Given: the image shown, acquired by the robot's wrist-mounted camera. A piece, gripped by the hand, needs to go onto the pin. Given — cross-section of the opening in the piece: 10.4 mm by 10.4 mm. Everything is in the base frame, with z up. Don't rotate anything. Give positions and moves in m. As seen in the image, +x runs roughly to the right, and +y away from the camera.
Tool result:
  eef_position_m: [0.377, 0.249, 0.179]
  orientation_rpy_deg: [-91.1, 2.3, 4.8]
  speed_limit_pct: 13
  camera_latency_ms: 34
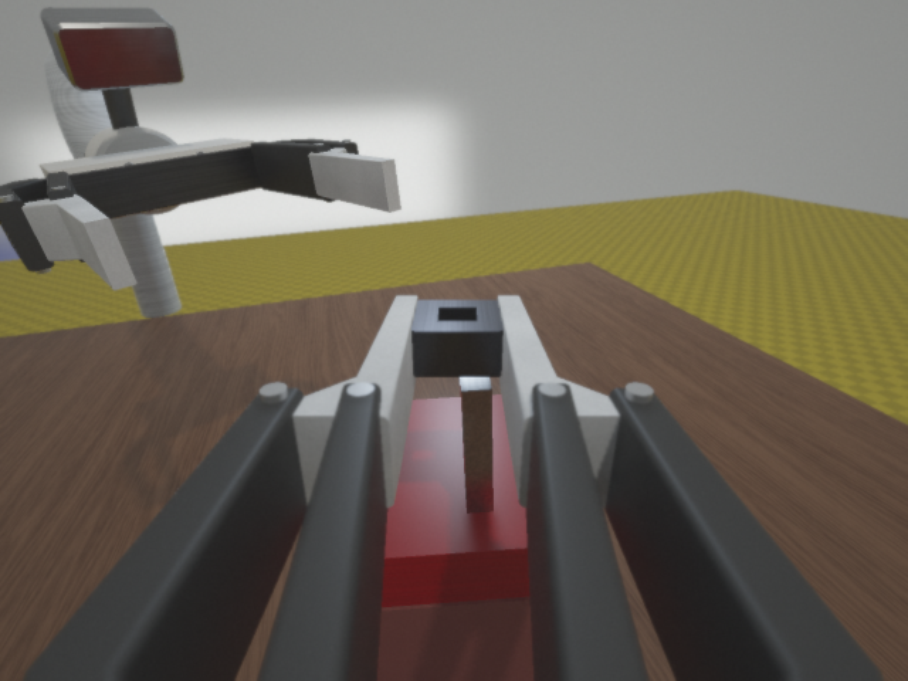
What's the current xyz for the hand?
[0.377, 0.249, 0.179]
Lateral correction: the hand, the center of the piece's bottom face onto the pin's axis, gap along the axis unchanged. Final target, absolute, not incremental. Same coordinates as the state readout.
[0.382, 0.248, 0.179]
